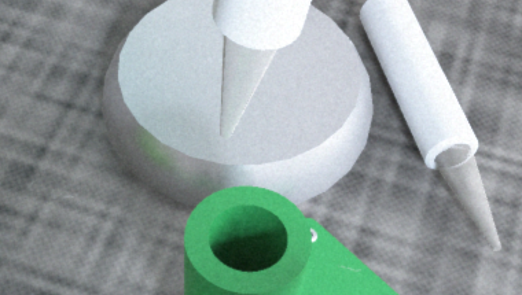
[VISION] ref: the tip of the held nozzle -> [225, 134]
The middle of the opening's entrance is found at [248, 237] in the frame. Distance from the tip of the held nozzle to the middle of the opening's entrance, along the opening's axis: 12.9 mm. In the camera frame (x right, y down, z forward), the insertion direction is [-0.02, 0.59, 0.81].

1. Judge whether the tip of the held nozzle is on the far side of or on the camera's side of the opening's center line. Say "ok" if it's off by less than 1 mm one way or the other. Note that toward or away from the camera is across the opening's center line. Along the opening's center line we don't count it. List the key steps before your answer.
Tip at [225, 134], opening at [248, 237]
Gap along the axis ≈ 12.9 mm
Pushed straight in, it lands at [222, 173]
Its miss has a component of 61.6 px away from the camera
Scale that way ≈ 4.11 px/mm
Offset = 61.6 / 4.11 = 15.0 mm
Final answer: Far side

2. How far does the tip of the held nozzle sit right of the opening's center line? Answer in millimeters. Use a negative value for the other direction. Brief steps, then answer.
Tip at [225, 134], opening at [248, 237]
Gap along the axis ≈ 12.9 mm
Pushed straight in, it lands at [222, 173]
Its miss has a component of 30.3 px left
Scale that way ≈ 5.01 px/mm
Offset = 30.3 / 5.01 = 6.0 mm
Final answer: -6.0

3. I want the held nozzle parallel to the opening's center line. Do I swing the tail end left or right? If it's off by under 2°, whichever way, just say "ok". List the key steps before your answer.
Tip at [225, 134]
30 mm back along its center line: [254, 24]
If it were straight, that would be at [232, 21]
The difference has a component of 23.0 px right
At about 5.97 px/mm, that's 23.0 / 5.97 = 3.9 mm
Its tail end leans asin(3.9 / 30) = 7° that way, so its tip points left
Final answer: Left

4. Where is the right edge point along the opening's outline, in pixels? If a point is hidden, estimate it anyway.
[288, 241]
